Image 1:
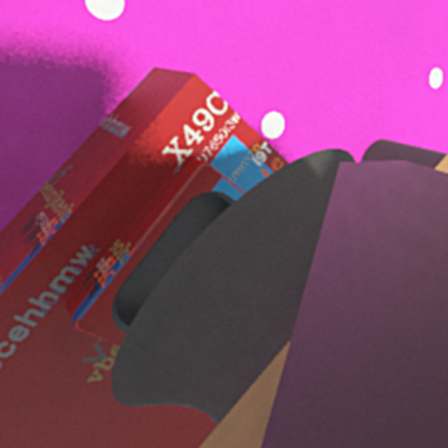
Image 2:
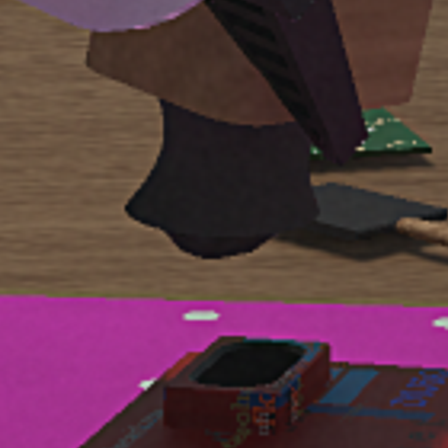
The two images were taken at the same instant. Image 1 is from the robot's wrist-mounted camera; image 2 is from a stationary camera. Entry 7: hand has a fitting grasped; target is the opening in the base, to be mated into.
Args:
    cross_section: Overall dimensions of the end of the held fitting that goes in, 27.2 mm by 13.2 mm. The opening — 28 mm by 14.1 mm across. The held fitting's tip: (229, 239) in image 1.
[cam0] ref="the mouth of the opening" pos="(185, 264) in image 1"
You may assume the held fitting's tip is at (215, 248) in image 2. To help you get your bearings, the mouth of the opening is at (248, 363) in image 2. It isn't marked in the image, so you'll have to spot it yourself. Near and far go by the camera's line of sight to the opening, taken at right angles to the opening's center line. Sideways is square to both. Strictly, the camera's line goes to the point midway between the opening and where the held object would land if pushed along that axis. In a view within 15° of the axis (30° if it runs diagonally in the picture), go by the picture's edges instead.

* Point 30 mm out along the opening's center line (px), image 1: (270, 340)
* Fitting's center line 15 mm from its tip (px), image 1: (296, 283)
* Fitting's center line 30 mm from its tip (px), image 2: (250, 85)
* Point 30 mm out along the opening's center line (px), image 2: (245, 195)
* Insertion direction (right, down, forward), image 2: [-0.01, 0.95, 0.31]
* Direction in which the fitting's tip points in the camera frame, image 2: [-0.23, 0.92, 0.33]
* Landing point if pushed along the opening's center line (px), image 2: (217, 348)
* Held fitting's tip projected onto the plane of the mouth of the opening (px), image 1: (182, 207)

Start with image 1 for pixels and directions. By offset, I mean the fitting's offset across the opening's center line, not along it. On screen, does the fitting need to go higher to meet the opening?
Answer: No

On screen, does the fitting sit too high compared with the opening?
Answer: Yes

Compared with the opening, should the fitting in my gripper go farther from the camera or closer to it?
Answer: It should go farther from the camera.

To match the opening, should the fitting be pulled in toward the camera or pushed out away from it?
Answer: Pushed out

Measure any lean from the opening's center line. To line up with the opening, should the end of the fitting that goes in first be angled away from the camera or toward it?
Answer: away

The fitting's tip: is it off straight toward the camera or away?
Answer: Toward, by 13°.

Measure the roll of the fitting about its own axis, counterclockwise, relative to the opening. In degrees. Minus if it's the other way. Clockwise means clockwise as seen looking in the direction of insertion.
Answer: -19

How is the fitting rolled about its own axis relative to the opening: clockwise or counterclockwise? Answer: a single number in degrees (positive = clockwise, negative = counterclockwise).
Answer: 19

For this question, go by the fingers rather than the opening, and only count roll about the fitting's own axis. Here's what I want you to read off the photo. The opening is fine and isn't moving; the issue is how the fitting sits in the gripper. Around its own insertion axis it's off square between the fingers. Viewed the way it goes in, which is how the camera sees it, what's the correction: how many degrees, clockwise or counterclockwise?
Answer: 17 degrees clockwise

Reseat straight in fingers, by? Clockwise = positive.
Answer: +17°

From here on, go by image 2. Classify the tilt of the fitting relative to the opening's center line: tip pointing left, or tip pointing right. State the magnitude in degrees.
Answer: Left, 12 deg

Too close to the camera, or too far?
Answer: Too far.

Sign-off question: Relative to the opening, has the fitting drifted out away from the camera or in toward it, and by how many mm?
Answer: Out away from the camera, 10.1 mm
